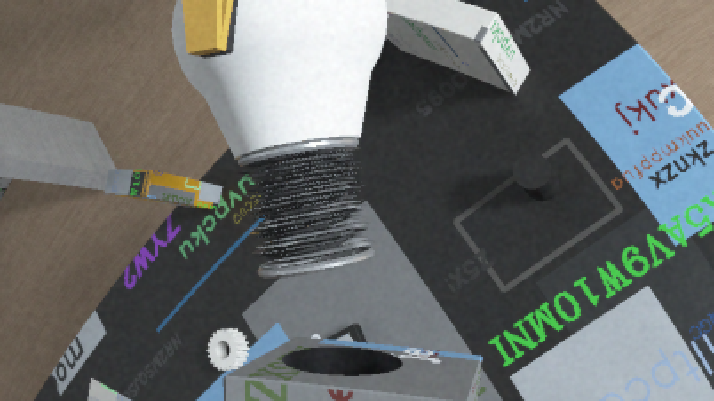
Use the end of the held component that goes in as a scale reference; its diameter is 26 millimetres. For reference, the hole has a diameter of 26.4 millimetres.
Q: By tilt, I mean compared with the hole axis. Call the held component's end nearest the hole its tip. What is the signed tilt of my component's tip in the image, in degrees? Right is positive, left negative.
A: 11.4°
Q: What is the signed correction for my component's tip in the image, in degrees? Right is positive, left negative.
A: -11.4°
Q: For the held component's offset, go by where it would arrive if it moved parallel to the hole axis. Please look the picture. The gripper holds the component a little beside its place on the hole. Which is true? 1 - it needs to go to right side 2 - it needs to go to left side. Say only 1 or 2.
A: 1
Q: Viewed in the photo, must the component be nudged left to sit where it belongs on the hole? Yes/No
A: No
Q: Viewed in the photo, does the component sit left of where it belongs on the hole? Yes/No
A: Yes
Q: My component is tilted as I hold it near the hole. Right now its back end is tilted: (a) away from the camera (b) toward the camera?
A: b
